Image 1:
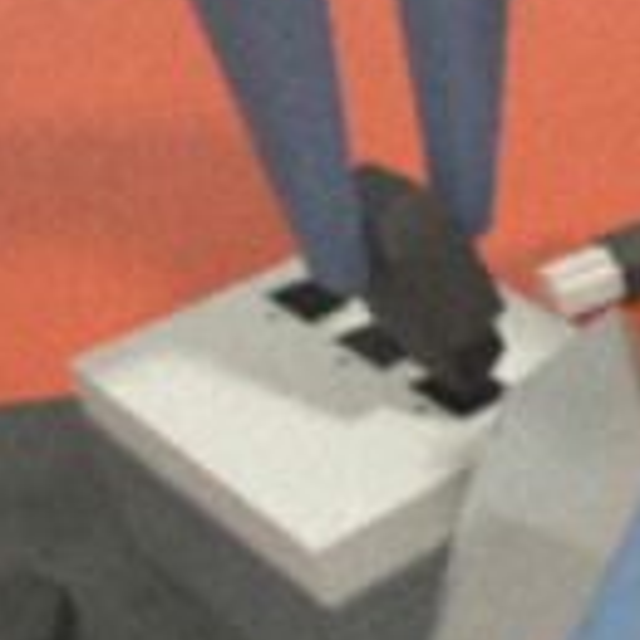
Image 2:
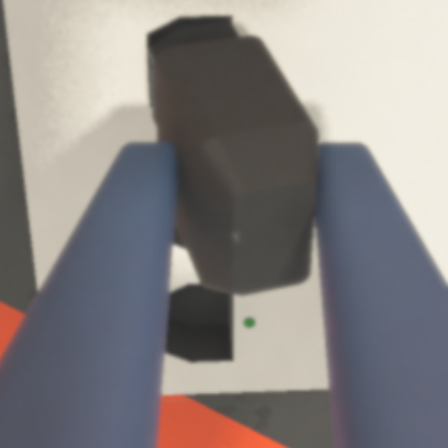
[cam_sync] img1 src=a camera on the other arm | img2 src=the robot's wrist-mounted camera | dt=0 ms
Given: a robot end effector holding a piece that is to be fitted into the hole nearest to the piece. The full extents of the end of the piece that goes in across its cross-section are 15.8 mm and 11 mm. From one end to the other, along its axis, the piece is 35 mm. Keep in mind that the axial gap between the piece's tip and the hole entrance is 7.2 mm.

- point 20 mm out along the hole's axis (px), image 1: x=440, y=286
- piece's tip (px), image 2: x=190, y=76
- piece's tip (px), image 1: x=465, y=359
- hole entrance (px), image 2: x=190, y=69
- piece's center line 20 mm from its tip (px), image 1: x=412, y=265

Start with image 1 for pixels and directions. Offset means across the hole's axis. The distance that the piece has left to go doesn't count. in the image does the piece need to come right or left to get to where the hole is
left

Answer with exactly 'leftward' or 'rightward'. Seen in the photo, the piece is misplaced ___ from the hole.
rightward
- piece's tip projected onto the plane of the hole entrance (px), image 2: x=189, y=51

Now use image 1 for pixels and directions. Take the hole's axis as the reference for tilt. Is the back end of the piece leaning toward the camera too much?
Yes

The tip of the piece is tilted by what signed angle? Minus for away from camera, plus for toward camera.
-3°
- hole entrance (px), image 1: x=462, y=388
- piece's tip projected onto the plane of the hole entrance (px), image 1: x=473, y=394
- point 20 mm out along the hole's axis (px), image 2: x=193, y=144
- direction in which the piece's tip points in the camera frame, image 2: [-0.30, -0.60, 0.75]

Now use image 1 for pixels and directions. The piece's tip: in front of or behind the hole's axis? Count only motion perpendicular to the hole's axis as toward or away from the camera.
in front

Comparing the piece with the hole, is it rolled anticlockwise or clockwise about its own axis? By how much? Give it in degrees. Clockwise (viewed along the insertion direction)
0°
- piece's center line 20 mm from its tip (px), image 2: x=233, y=161

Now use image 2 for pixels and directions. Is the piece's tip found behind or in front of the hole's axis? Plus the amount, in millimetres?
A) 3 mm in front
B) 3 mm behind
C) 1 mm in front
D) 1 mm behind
A

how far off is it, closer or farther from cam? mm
closer, 3 mm
